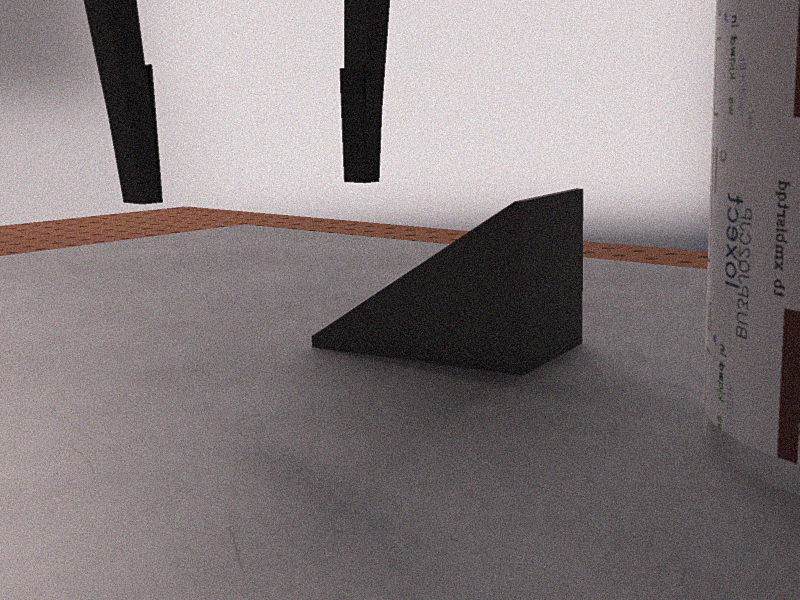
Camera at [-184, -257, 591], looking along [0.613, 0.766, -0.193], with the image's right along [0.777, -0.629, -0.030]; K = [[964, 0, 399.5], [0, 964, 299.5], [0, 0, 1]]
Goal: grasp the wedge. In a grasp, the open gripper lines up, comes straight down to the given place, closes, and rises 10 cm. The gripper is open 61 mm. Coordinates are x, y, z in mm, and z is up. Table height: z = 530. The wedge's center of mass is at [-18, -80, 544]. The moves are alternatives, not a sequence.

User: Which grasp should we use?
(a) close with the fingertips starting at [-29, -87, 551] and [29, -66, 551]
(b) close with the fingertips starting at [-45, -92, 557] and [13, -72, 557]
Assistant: (b)
